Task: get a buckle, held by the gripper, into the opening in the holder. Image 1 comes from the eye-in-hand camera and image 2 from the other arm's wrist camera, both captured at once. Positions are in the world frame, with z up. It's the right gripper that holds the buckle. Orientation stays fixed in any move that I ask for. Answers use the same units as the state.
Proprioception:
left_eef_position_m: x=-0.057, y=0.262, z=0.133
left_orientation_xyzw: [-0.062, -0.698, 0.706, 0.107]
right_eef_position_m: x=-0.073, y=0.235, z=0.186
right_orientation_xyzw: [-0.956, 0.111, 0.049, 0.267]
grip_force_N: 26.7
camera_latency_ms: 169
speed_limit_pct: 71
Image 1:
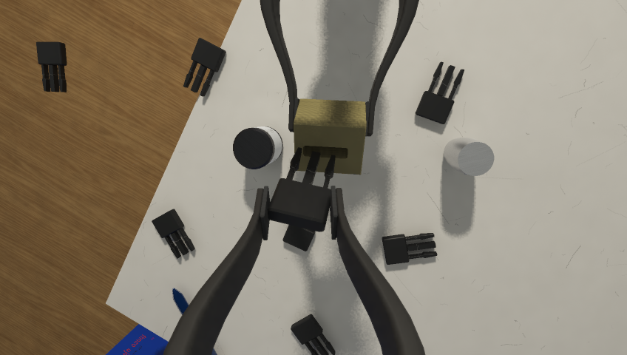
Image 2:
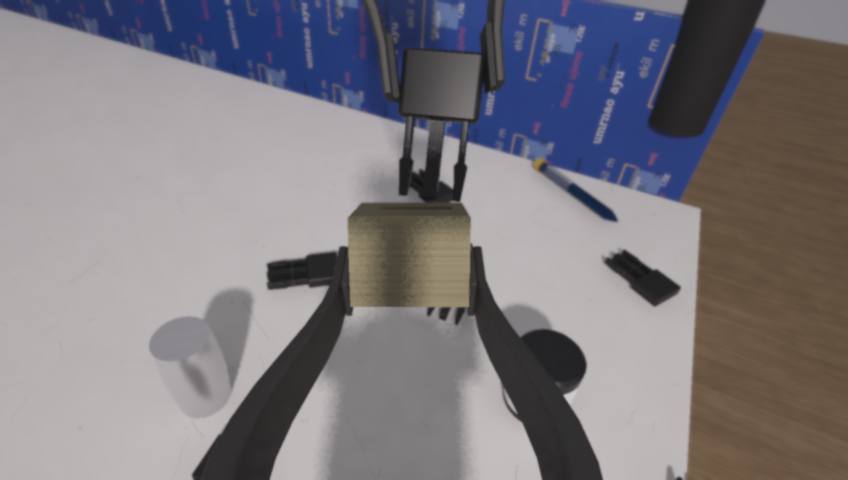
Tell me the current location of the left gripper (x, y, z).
x=-0.057, y=0.262, z=0.133
